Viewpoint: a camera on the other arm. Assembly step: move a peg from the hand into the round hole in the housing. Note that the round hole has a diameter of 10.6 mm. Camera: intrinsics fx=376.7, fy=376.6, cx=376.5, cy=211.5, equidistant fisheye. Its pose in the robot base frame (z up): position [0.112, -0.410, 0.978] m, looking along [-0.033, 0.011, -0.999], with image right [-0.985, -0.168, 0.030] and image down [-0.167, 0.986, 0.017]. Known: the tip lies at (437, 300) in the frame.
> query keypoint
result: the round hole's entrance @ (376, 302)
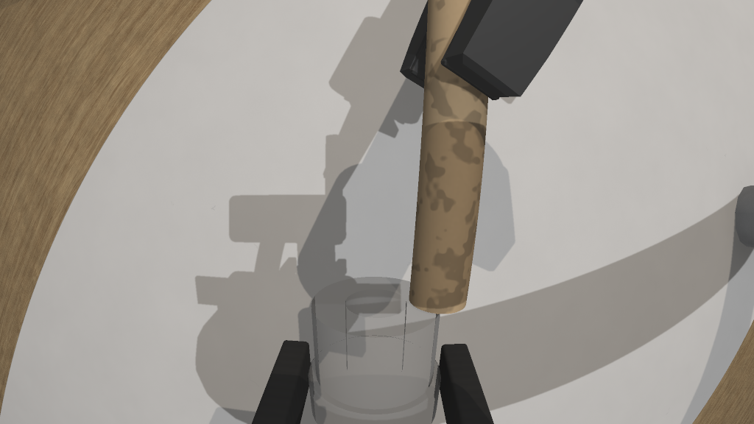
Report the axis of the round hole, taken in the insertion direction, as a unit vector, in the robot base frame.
[-0.15, 0.96, -0.23]

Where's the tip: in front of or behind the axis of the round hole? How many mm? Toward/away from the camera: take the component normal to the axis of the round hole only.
1.5 mm behind

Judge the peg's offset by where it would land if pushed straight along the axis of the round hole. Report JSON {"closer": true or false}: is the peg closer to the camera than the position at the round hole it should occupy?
{"closer": false}

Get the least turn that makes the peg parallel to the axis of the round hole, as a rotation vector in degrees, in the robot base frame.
[-1, 0, 2]

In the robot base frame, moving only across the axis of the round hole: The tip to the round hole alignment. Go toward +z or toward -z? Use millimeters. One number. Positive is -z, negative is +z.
-0.1

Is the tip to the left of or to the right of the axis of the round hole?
Right

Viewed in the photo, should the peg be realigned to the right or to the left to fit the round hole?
Left

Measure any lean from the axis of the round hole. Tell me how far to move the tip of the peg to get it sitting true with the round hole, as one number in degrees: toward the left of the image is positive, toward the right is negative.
-2°

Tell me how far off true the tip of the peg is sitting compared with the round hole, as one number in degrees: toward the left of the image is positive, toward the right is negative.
2°
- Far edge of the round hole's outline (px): (378, 289)
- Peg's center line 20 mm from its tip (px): (449, 186)
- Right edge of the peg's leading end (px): (465, 301)
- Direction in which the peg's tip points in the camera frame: [-0.05, 0.97, 0.23]
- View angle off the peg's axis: 64°

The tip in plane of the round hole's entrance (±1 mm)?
Yes
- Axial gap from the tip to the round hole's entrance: 0.3 mm
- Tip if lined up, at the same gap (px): (376, 301)
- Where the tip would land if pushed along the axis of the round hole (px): (437, 301)
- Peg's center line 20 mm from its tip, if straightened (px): (445, 186)
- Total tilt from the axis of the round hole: 2°
